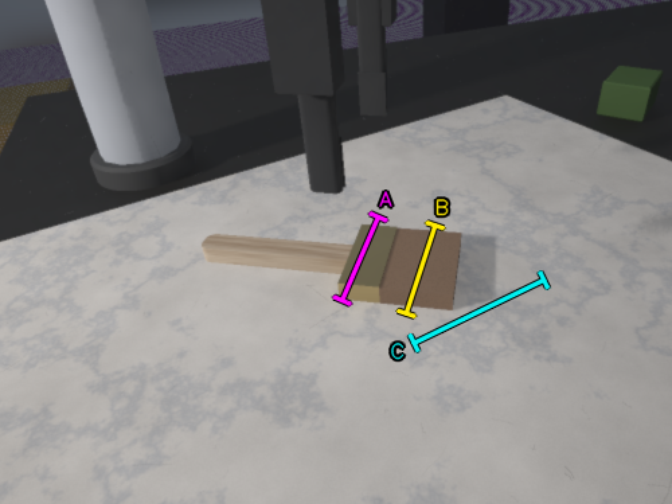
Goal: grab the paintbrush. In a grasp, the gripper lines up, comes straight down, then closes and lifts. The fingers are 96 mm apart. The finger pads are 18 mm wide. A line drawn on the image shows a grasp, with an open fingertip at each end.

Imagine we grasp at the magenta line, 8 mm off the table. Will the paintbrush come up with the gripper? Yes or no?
Yes
